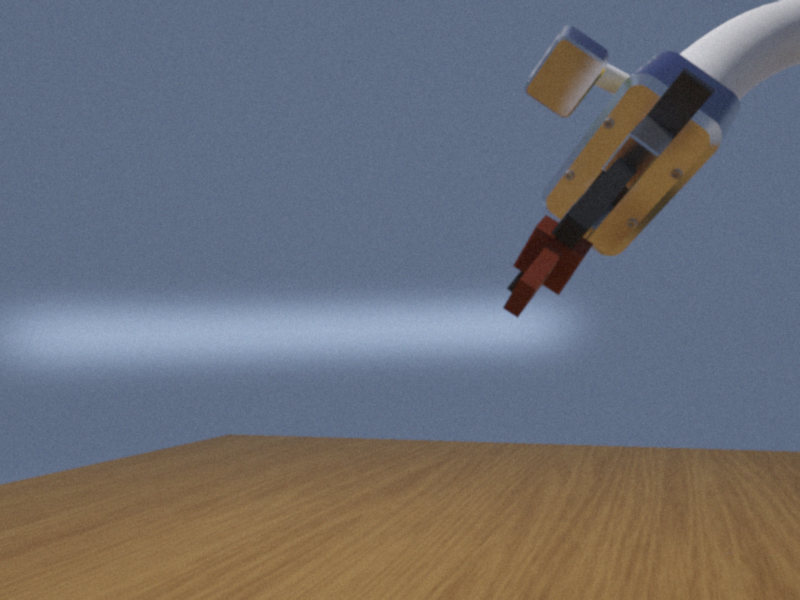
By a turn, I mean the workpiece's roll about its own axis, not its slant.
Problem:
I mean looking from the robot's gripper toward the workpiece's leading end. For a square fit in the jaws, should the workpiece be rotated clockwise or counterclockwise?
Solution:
counterclockwise
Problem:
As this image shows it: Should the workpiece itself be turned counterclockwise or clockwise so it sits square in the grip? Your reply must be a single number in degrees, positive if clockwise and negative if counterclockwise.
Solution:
6
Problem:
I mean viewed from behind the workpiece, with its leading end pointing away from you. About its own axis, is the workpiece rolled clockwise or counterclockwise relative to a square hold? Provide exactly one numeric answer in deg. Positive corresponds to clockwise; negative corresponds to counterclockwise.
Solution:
6
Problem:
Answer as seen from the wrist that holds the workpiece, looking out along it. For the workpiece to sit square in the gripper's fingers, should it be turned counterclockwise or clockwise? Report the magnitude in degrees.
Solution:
6 deg counterclockwise
